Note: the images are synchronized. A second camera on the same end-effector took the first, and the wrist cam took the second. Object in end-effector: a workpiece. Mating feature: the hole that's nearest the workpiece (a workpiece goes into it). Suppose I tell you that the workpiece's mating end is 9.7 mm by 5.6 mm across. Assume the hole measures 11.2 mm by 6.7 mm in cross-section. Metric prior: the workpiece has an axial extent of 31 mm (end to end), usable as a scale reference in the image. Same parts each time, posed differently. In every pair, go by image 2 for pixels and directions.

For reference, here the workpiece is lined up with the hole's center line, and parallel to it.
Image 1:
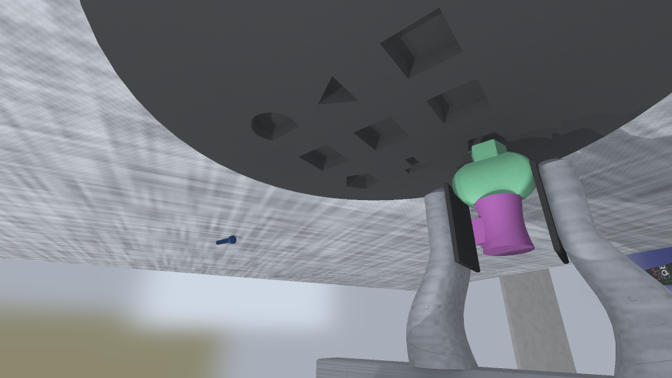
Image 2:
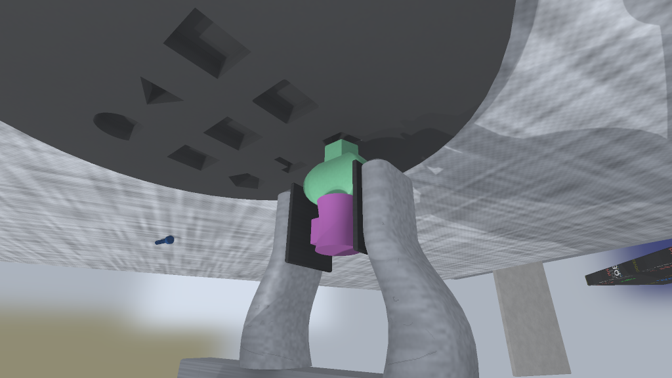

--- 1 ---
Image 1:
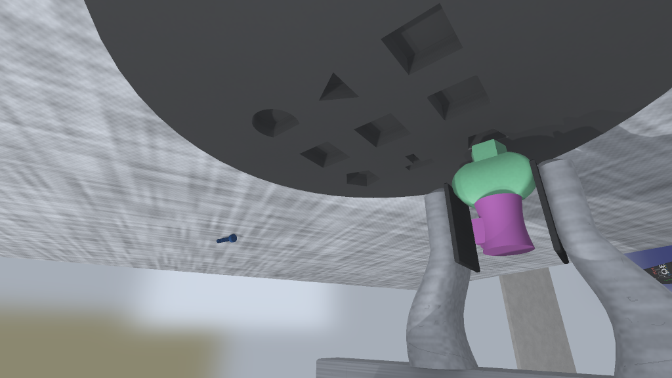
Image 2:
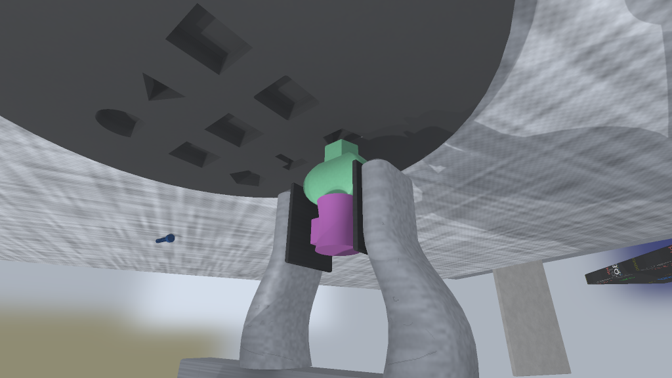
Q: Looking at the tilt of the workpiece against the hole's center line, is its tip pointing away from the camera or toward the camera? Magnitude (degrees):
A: 0 deg
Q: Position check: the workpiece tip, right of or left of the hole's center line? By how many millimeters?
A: left, 0.2 mm
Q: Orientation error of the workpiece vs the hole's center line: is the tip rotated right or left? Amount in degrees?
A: 0 deg
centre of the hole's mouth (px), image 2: (339, 138)
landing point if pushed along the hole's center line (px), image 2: (339, 138)
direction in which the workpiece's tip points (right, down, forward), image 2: [0.01, -0.91, 0.42]

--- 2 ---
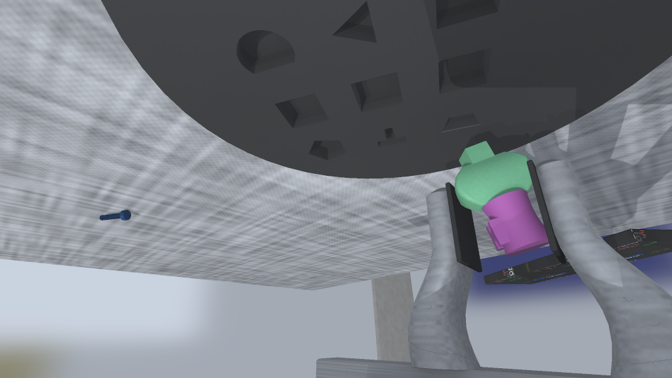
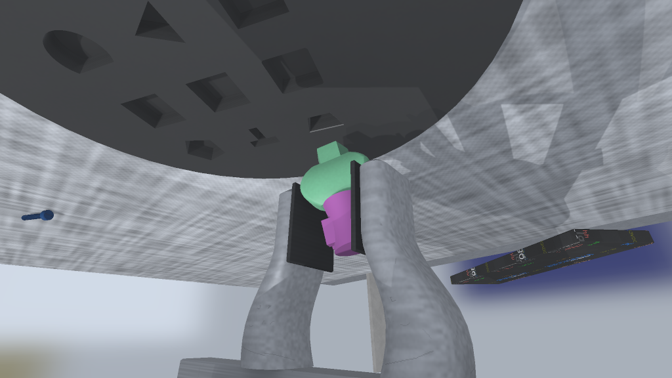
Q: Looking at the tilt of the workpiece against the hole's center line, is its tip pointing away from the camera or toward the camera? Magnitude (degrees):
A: away, 4 deg
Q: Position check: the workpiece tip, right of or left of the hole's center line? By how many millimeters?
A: right, 1.8 mm
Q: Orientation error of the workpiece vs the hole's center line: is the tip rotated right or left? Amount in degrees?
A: left, 12 deg
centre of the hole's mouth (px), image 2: (322, 122)
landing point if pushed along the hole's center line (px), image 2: (328, 121)
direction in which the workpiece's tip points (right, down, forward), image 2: [-0.23, -0.85, 0.47]
